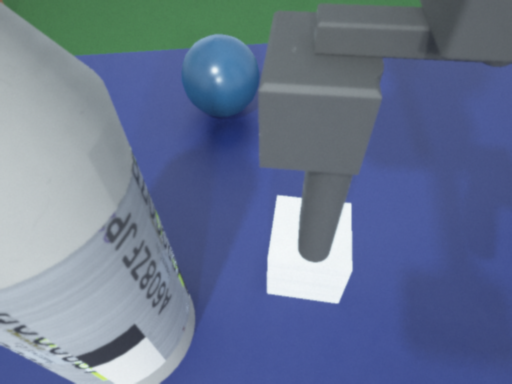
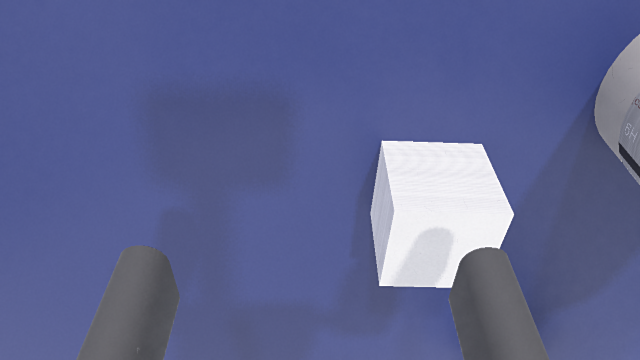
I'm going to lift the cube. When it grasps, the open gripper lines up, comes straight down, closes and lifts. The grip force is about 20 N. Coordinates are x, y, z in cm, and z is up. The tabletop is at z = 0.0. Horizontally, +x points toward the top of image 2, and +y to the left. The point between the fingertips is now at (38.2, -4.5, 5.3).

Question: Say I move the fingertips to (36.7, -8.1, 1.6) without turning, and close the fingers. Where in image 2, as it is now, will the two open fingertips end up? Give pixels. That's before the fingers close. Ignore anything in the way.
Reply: (328, 213) and (533, 214)

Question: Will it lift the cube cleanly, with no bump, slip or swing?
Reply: Yes.

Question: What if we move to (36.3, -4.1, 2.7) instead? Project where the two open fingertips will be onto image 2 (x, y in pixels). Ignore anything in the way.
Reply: (195, 247) and (409, 248)

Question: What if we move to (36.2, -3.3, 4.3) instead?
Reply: (155, 294) and (388, 295)

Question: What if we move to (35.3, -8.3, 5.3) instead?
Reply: (336, 346) and (572, 347)
